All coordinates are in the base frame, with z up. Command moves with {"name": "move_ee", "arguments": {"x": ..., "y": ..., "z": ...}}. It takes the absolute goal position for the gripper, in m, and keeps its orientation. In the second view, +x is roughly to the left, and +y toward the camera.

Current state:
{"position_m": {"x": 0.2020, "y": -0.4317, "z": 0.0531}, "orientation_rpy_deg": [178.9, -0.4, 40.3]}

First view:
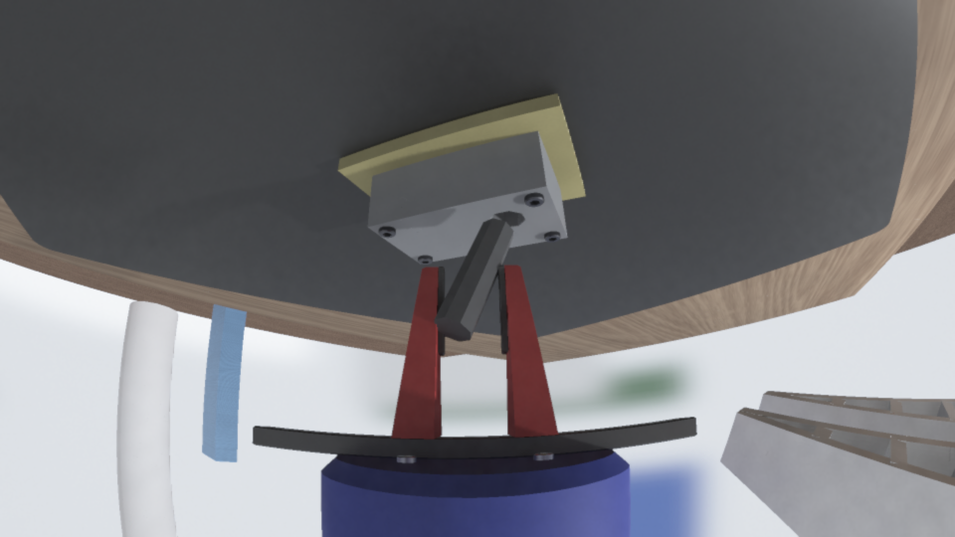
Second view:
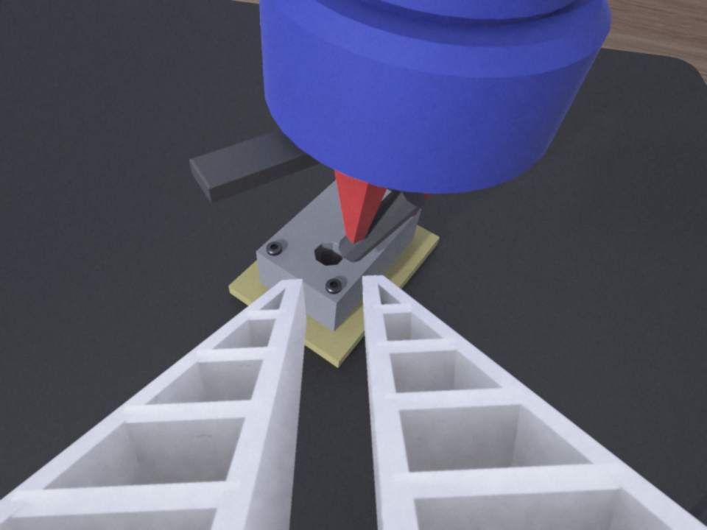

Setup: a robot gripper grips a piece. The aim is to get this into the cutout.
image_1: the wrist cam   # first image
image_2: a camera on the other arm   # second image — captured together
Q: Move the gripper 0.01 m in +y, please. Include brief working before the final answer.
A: Now at {"x": 0.2020, "y": -0.4317, "z": 0.0531}
Move by {"x": 0.0000, "y": 0.0100, "z": 0.0000}
x: 0.2020 + 0.0000 = 0.2020
y: -0.4317 + 0.0100 = -0.4217
z: 0.0531 + 0.0000 = 0.0531
Final answer: {"name": "move_ee", "arguments": {"x": 0.2020, "y": -0.4217, "z": 0.0531}}

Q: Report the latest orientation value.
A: [178.9, -0.4, 40.3]

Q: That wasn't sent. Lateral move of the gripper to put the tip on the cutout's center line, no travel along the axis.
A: {"name": "move_ee", "arguments": {"x": 0.2108, "y": -0.4354, "z": 0.0531}}
